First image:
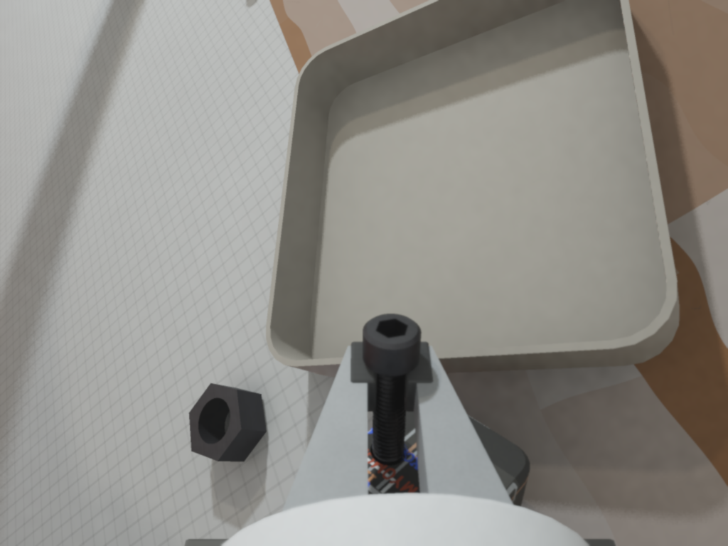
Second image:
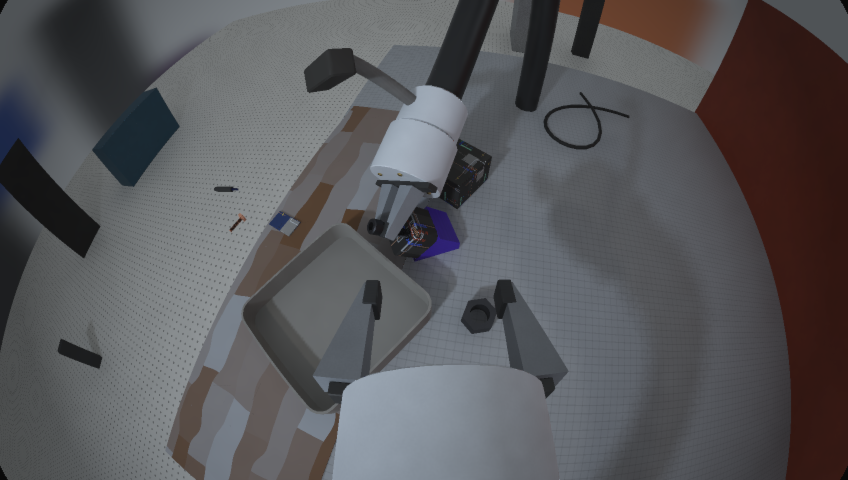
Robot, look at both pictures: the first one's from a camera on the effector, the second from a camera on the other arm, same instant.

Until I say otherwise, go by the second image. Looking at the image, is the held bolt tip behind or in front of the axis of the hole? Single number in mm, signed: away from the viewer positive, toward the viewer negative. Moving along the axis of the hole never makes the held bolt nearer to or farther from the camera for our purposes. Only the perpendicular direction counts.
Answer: -0.2
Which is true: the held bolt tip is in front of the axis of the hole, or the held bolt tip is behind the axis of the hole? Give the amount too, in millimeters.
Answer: 0.2 mm in front
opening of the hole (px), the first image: (388, 450)
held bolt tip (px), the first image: (388, 450)
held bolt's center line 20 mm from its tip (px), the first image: (389, 402)
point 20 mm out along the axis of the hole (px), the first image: (390, 402)
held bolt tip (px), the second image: (407, 233)
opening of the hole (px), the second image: (407, 233)
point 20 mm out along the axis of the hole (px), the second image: (392, 230)
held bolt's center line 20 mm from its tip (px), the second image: (392, 230)
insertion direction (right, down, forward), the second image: [0.72, 0.14, 0.68]
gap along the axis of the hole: 0.2 mm
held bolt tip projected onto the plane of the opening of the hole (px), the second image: (407, 233)
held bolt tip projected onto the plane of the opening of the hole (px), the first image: (388, 450)
